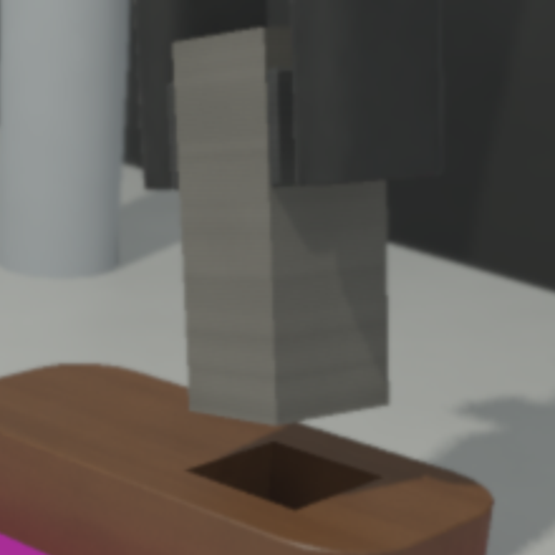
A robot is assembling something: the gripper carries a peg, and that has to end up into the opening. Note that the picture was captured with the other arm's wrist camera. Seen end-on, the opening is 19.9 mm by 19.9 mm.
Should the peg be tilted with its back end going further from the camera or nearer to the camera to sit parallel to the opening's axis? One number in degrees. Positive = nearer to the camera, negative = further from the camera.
+8
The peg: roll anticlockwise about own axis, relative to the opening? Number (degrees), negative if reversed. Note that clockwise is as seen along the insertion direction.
-12
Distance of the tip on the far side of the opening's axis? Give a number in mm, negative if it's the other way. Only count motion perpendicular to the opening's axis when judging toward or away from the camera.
-1.5
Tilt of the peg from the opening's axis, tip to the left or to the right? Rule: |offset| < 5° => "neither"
Right
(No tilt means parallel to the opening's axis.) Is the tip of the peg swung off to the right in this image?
Yes.
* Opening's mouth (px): [283, 473]
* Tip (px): [287, 408]
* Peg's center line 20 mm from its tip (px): [283, 261]
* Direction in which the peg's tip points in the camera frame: [0.07, 0.97, 0.24]
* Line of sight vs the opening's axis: 70°
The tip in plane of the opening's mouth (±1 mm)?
No
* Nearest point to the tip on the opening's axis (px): [290, 404]
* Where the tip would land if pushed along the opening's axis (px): [281, 477]
